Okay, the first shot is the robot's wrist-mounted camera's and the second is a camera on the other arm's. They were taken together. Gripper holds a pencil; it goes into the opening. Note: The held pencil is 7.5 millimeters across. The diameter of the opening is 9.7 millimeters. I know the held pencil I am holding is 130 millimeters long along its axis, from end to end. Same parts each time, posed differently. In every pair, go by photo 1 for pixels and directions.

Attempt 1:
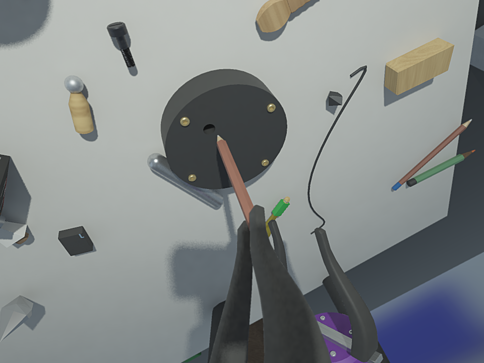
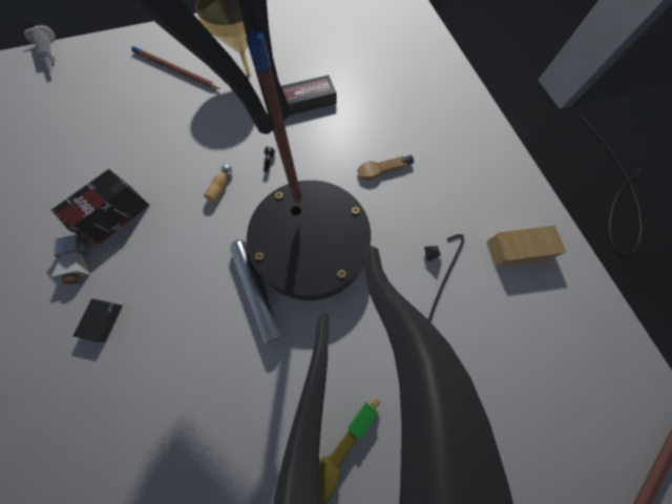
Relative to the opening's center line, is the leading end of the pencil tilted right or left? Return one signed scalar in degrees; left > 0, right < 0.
-2
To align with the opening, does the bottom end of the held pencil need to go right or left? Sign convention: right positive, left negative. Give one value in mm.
-4.1
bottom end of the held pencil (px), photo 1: [218, 135]
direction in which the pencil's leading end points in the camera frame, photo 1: [-0.28, -0.65, 0.71]

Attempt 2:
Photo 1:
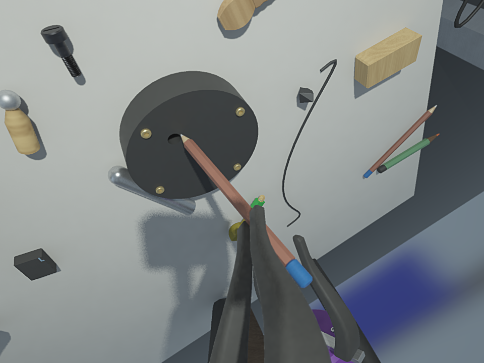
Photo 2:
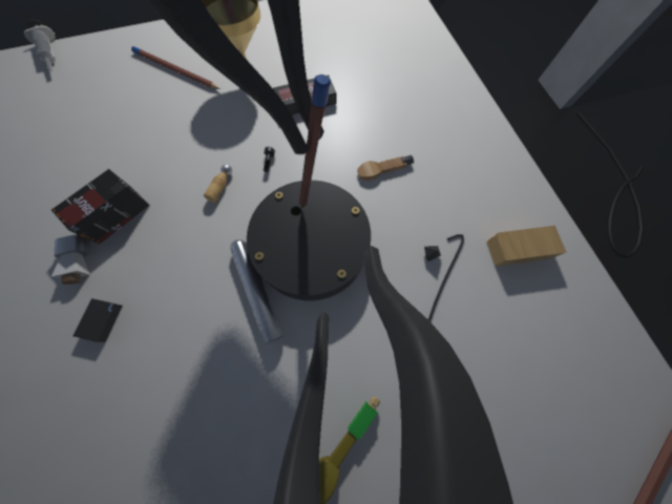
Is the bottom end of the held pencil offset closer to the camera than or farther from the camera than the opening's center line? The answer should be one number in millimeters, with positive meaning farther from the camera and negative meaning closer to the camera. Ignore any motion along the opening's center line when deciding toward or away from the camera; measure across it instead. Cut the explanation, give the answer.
-2.0
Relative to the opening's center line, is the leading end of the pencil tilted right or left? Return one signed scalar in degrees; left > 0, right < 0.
10
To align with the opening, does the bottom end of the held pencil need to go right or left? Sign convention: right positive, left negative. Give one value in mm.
-5.6
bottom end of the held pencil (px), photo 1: [181, 134]
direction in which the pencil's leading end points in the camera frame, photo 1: [-0.57, -0.63, 0.52]

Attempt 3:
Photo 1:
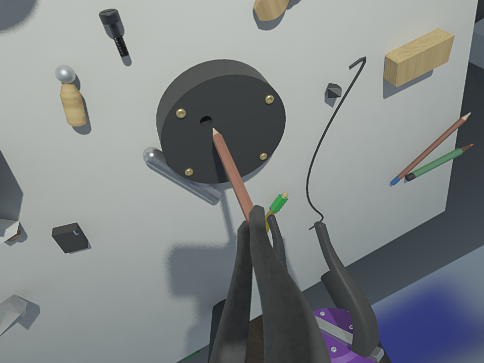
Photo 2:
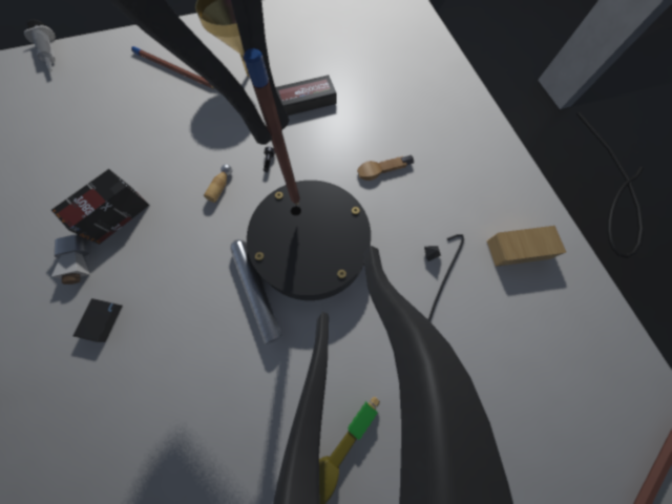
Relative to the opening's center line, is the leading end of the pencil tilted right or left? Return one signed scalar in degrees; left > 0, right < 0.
-1
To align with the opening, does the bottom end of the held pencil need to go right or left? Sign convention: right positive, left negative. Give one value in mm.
-2.6
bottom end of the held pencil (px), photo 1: [213, 128]
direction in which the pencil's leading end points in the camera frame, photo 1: [-0.32, -0.70, 0.64]

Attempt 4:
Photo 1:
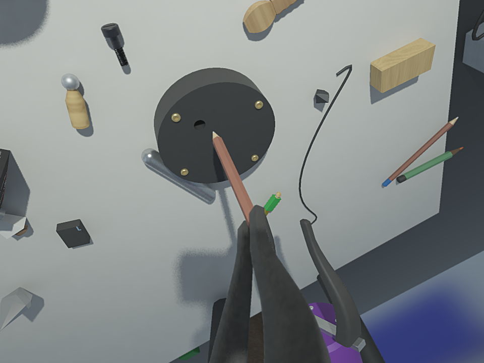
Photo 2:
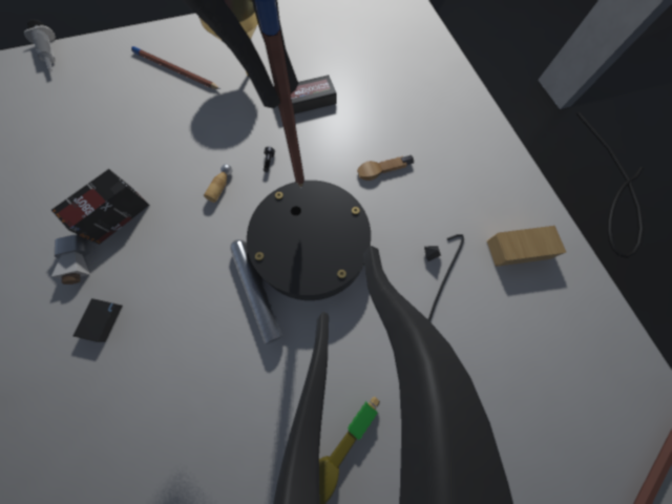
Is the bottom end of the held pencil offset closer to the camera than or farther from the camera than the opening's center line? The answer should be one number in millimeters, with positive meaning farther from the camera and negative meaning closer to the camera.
-7.1
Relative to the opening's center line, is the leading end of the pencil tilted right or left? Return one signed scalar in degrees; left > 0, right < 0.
0
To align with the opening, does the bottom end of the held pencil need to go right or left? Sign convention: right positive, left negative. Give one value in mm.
-7.6
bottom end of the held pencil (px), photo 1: [213, 132]
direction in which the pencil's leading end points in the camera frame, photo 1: [-0.32, -0.68, 0.66]

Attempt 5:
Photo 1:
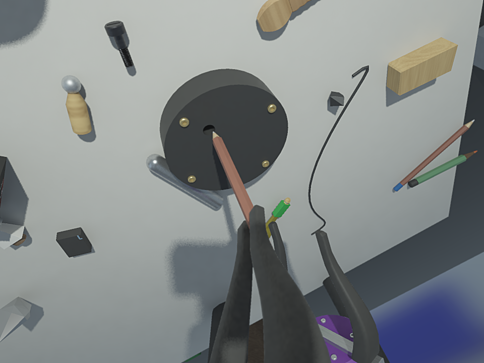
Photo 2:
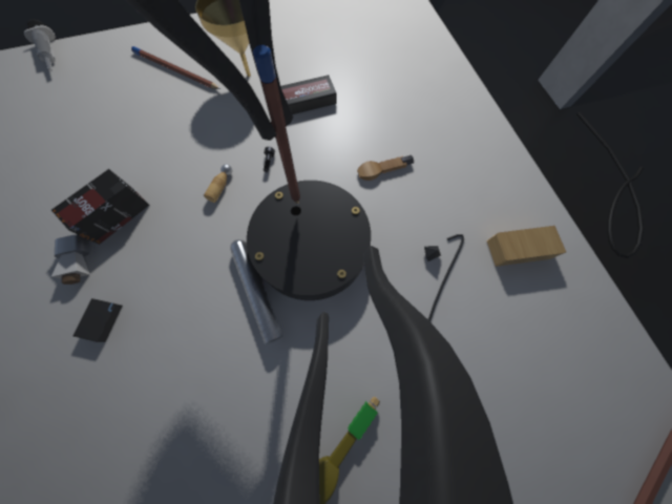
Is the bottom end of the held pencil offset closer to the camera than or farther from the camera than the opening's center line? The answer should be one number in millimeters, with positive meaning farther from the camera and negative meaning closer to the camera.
-2.4
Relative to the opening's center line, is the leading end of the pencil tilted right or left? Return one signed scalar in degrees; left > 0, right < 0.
0
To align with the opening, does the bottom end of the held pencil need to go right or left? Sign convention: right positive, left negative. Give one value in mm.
-2.4
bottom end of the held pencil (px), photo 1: [213, 132]
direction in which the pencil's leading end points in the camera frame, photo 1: [-0.32, -0.68, 0.66]
